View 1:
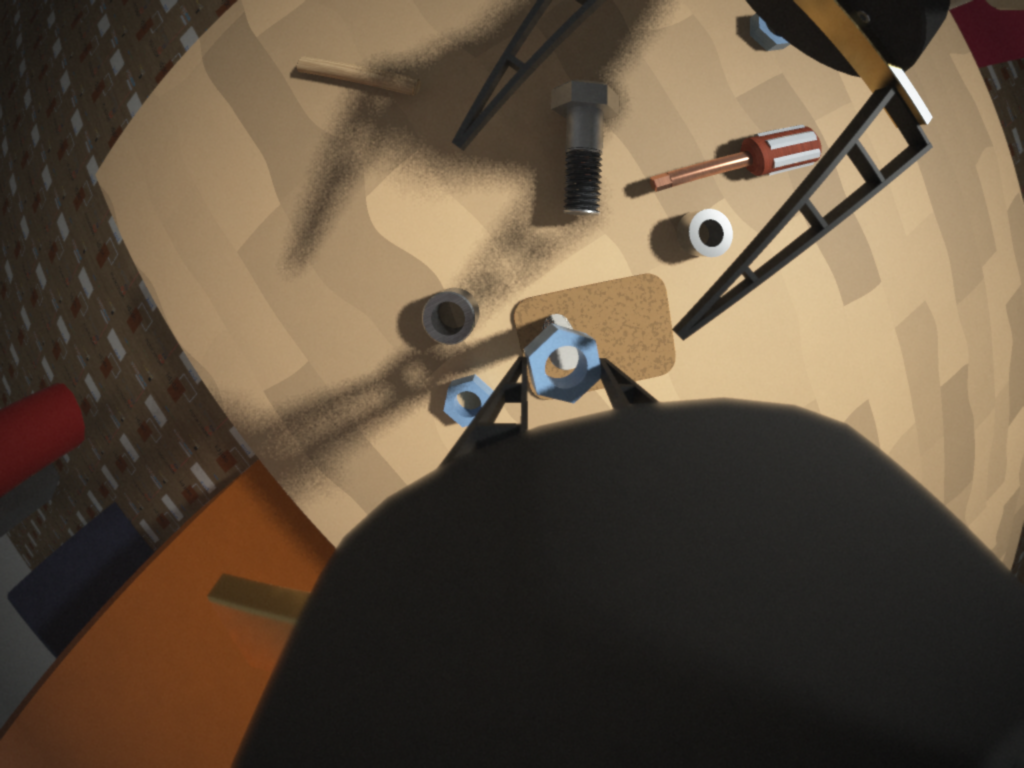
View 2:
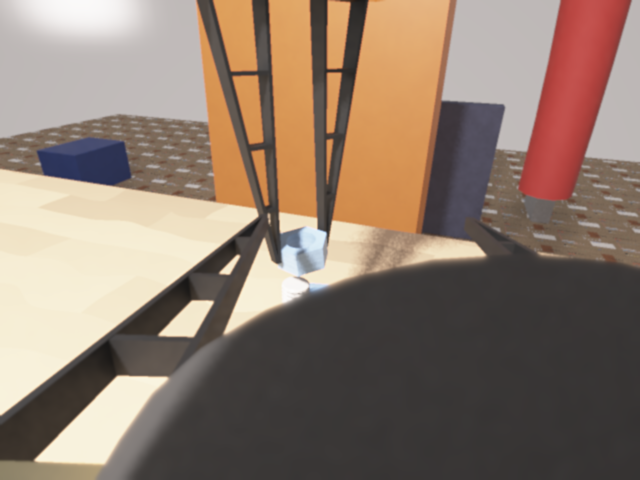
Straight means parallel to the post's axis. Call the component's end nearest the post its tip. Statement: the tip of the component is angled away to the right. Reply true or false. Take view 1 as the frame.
false
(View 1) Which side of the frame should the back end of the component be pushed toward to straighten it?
Left
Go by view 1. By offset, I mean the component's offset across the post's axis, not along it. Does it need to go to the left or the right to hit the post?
right
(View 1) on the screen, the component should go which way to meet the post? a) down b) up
a
